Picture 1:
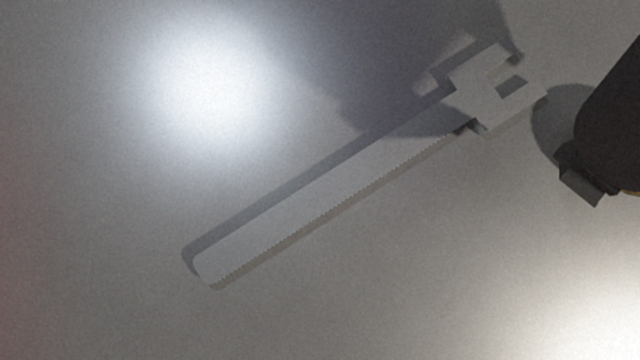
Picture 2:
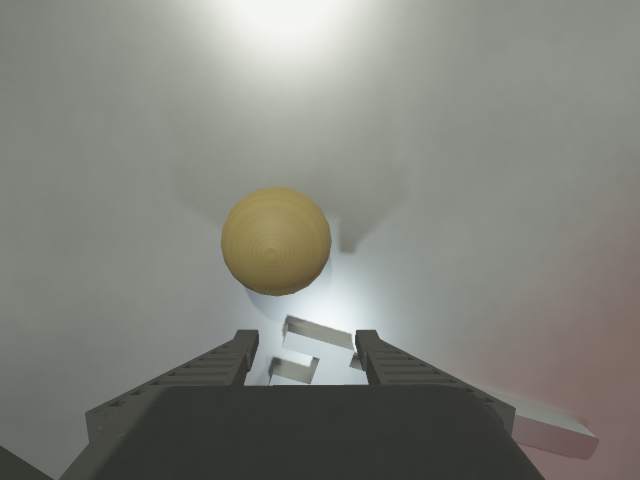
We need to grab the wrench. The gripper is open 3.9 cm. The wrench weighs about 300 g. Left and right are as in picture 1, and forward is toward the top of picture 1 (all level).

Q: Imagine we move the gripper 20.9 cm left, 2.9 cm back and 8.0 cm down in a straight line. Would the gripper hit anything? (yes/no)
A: yes
